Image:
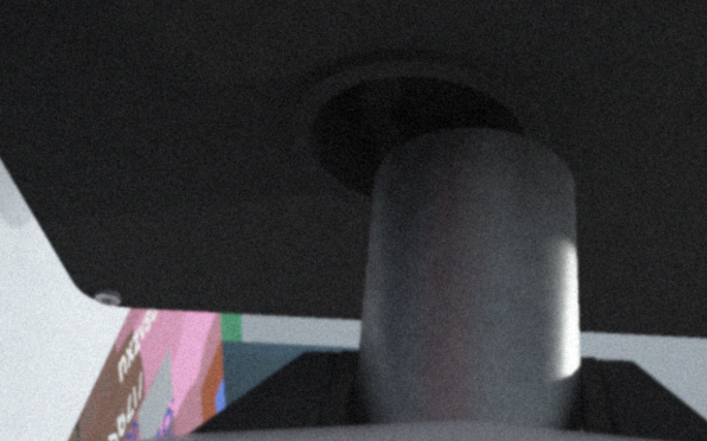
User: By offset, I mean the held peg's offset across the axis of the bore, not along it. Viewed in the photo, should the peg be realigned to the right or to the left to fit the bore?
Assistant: Left
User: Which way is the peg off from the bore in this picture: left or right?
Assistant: right
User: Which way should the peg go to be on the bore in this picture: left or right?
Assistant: left
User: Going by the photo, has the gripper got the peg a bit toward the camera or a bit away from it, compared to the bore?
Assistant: A bit toward the camera, 4.1 mm.
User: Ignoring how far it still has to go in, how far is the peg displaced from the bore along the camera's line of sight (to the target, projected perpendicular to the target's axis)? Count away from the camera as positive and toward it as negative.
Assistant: -4.1 mm
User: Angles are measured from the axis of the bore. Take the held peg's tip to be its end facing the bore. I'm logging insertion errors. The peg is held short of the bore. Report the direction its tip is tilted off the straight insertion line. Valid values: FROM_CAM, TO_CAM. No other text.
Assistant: FROM_CAM
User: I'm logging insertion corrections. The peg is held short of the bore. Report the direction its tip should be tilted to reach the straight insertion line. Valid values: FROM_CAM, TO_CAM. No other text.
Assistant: TO_CAM
